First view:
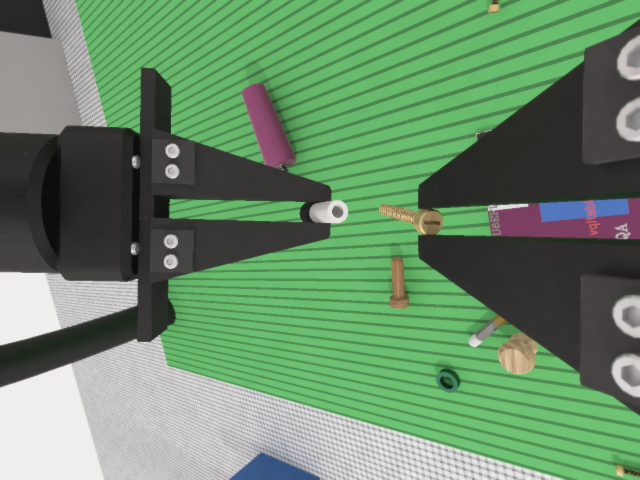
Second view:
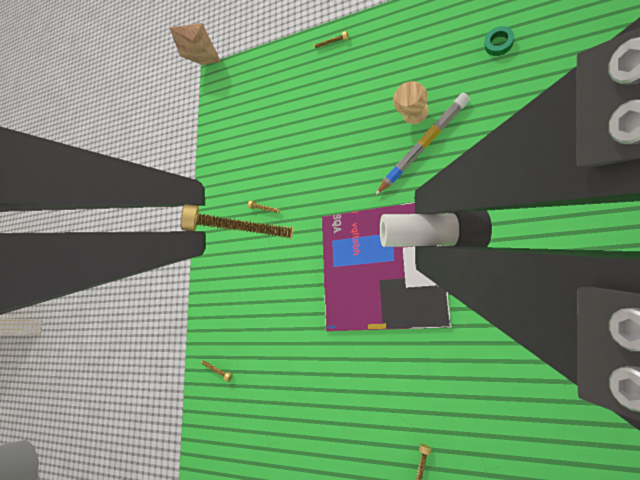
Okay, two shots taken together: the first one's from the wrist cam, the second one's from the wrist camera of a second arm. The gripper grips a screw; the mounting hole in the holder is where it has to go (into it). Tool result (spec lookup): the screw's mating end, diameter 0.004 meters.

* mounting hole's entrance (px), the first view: (337, 211)
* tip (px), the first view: (383, 208)
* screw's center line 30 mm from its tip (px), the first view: (429, 221)
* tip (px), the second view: (292, 233)
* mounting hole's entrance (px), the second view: (383, 230)
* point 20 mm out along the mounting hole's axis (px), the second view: (314, 231)
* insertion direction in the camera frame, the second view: [1.00, -0.02, 0.06]
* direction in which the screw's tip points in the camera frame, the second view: [0.98, 0.14, 0.17]
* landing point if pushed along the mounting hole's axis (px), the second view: (379, 231)
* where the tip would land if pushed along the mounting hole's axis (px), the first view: (349, 211)
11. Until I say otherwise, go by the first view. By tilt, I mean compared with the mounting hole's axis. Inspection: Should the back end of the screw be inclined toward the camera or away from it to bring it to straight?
The back end should be inclined 7° away from the camera.
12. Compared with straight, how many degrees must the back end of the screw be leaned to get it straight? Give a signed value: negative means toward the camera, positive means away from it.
+7°
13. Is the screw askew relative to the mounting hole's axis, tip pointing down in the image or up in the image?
up
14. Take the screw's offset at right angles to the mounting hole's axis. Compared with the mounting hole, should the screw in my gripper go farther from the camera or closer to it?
It should go closer to the camera.
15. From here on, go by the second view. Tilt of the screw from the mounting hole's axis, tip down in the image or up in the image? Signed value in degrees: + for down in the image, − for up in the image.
9
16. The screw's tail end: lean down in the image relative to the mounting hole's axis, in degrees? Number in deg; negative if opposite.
-9
